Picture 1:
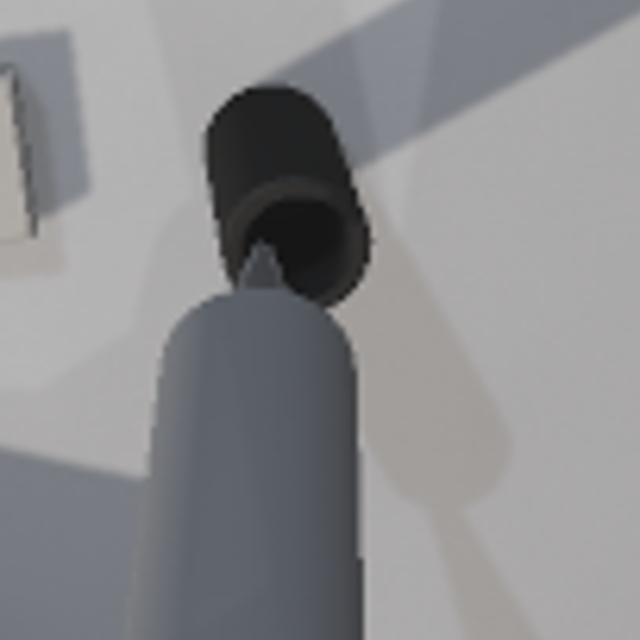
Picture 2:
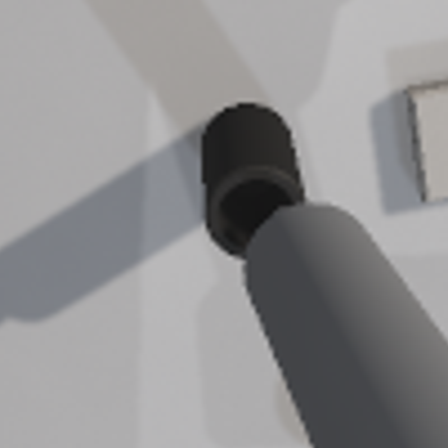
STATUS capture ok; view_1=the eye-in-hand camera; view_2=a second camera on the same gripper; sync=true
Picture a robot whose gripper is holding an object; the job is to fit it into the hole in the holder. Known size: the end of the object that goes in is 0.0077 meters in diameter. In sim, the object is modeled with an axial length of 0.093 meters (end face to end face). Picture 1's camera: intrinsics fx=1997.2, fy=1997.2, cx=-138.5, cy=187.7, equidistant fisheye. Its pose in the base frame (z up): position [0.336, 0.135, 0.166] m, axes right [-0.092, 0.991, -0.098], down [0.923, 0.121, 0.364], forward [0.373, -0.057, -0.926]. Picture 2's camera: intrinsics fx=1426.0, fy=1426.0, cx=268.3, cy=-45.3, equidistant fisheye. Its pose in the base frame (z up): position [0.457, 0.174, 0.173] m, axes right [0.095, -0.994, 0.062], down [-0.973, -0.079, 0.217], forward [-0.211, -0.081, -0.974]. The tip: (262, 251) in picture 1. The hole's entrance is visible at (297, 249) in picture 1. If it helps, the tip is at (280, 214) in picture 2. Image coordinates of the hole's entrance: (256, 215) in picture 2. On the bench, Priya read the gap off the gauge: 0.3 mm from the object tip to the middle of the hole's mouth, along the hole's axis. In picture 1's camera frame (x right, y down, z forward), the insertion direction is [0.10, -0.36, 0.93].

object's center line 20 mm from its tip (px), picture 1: (257, 388)
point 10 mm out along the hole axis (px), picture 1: (311, 303)
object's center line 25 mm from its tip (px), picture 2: (323, 290)
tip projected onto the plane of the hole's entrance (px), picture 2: (280, 213)
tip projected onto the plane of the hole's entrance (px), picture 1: (262, 250)
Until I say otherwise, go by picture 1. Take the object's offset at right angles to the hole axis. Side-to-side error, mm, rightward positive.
-2.7 mm
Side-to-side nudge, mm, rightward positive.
2.7 mm
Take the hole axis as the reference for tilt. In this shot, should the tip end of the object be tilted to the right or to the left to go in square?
It should be tilted to the left.
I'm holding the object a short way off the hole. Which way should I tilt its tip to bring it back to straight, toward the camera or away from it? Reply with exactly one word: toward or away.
away
